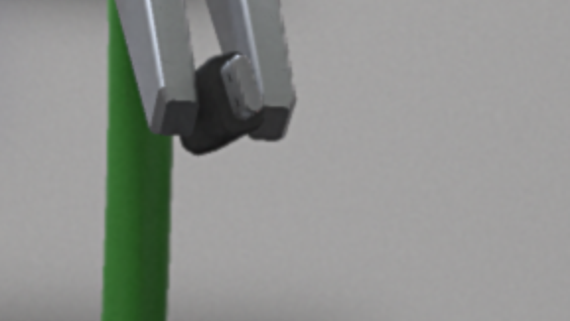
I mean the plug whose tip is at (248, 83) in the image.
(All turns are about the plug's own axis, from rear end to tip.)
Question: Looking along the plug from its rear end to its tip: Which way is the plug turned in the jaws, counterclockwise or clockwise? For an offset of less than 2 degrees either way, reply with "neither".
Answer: clockwise
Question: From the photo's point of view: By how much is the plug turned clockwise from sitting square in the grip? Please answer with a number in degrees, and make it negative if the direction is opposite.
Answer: -19
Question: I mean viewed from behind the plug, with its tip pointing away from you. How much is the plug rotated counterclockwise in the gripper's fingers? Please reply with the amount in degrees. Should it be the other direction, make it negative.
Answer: -19
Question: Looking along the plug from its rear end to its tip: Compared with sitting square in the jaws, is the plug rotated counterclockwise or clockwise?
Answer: clockwise
